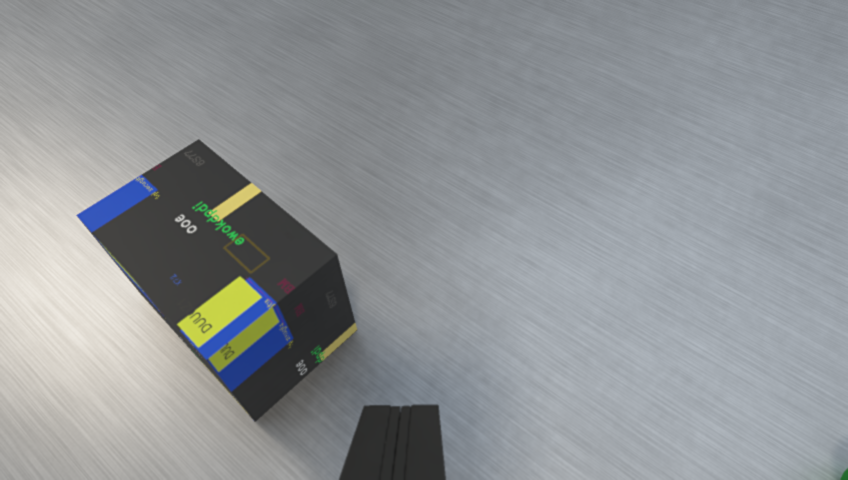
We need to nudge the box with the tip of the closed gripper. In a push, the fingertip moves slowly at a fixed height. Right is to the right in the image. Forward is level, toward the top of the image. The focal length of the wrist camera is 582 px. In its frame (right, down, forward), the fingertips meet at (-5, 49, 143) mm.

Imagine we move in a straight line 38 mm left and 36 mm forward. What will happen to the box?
It slides along with almost no turn.

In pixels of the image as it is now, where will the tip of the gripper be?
(273, 311)

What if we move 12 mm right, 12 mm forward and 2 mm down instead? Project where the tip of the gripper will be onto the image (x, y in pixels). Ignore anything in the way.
(449, 394)

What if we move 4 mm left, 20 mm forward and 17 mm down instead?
(394, 387)

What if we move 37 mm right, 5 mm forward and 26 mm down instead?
(537, 448)
